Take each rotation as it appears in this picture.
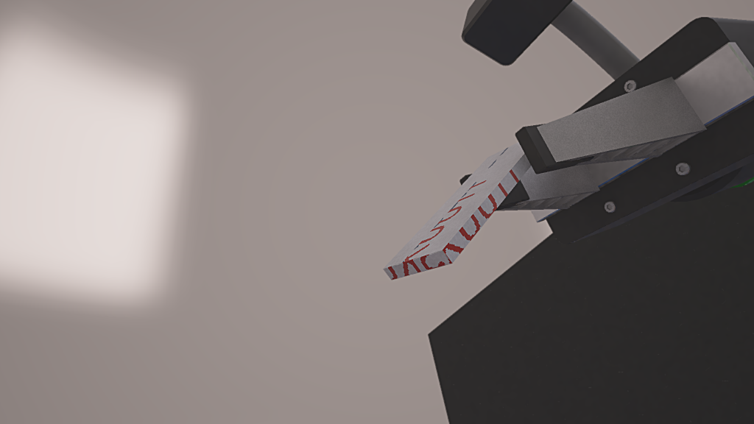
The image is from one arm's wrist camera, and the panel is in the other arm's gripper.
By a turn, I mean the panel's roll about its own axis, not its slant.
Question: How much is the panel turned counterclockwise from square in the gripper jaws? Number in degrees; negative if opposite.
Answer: -11
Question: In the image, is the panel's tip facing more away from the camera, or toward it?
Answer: Toward
